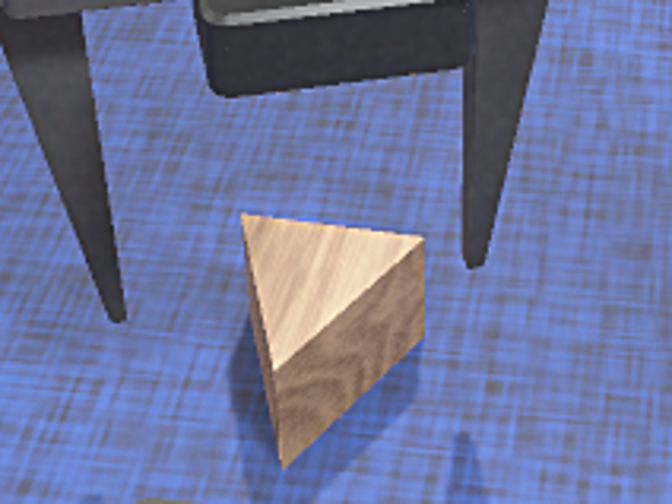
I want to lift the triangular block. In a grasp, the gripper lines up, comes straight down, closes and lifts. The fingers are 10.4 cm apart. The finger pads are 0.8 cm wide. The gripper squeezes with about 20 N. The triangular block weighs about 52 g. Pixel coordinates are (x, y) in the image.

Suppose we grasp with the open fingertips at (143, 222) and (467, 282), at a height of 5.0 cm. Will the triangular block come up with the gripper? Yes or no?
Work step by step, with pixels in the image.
Way in: clear.
Between the pads: nothing. They close 0.8 cm short of it.
Answer: No
